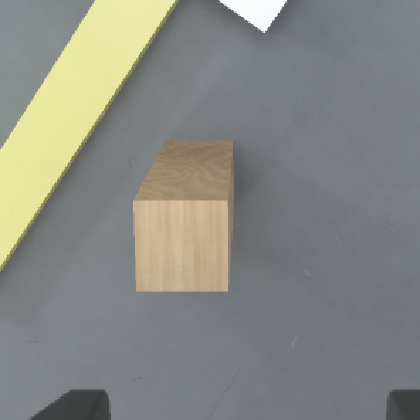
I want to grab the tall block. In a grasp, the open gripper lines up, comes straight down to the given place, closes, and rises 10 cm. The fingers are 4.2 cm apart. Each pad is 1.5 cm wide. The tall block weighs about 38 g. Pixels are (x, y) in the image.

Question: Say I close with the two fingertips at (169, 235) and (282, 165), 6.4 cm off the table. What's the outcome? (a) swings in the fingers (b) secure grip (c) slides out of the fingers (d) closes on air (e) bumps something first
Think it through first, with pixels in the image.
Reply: Way in: a finger hits the tall block at (148, 244).
Answer: e
